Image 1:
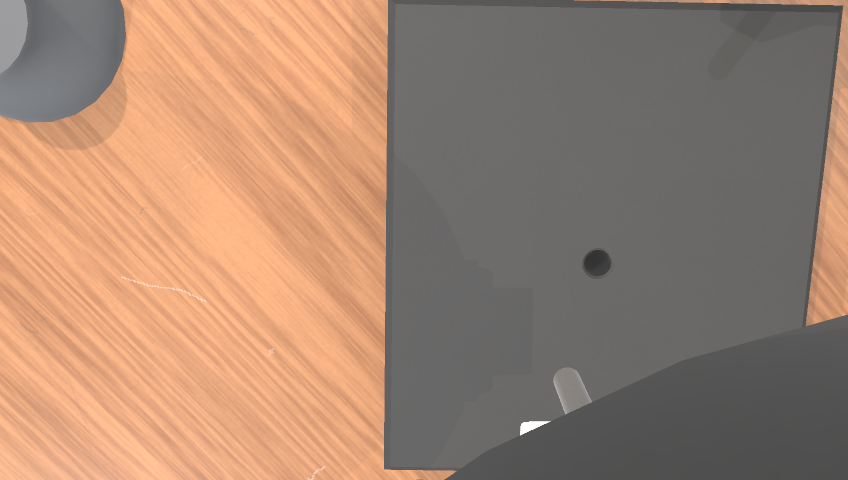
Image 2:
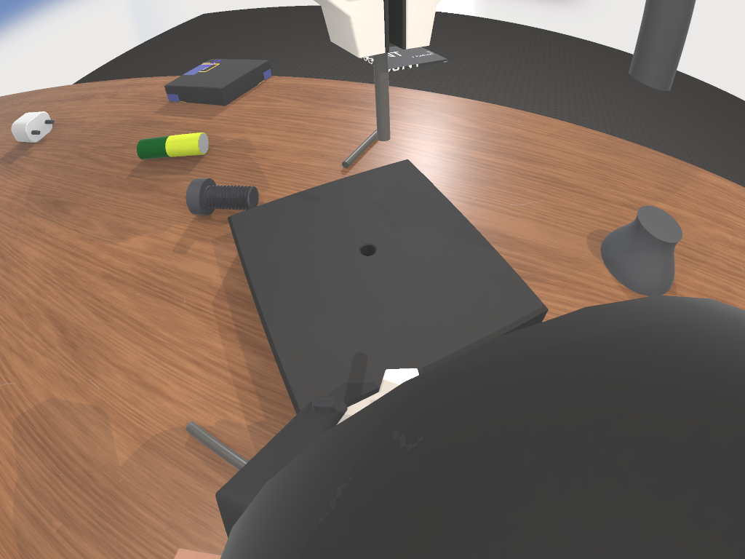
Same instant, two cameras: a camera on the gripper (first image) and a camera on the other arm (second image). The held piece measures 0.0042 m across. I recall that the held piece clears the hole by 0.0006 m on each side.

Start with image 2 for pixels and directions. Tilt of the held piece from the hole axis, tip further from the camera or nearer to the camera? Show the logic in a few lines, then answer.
If it were straight, the held piece would be seen about 60° from end-on
It's seen about 62° from end-on
Its tail end leans 62 - 60 = 2° further from the camera, so its tip points nearer to the camera
Answer: nearer

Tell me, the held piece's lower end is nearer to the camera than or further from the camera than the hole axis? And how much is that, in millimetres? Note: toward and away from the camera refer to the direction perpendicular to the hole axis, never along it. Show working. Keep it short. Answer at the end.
Image 2: tip at (383, 138), hole at (367, 249)
Image 1: tip at (566, 379), hole at (598, 263)
Let g be the gap along the axis, d the offset away from image 2's camera, and s the offset to the right in image 2
s ≈ 6.6 mm
In image 2 it looks 35.8 mm out along the axis: 0.7 g + 0.72 d - 0.02 s = 35.8
In image 1 it looks -16.1 mm across the axis (right is positive): -0.94 d - 0.35 s = -16.1
Solving: g = 36.2 mm, d = 14.7 mm
Answer: 14.7 mm further

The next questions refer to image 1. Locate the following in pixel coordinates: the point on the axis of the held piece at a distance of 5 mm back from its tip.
(572, 393)

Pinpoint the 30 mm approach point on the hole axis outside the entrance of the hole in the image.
(637, 305)

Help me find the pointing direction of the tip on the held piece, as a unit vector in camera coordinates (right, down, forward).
[0.00, -0.24, 0.97]

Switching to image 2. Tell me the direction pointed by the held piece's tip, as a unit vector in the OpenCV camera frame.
[0.05, 0.67, 0.74]

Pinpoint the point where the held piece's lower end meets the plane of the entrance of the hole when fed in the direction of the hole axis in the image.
(385, 221)

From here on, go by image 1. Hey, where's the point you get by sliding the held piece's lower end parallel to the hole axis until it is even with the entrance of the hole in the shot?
(534, 313)

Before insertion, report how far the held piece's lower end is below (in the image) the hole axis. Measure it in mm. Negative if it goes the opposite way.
+10.3

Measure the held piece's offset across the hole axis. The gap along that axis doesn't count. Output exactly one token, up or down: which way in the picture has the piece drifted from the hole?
down
